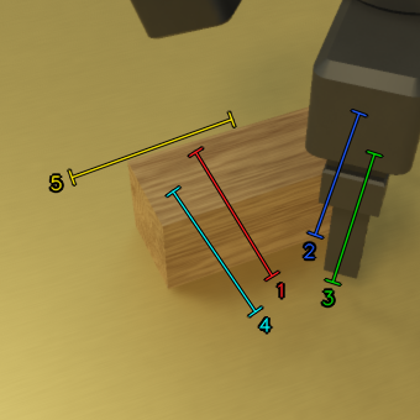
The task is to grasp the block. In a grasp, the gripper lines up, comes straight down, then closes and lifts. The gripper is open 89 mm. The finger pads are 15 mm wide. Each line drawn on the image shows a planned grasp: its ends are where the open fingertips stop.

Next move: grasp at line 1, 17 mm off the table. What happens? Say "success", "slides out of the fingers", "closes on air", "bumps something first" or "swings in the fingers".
success
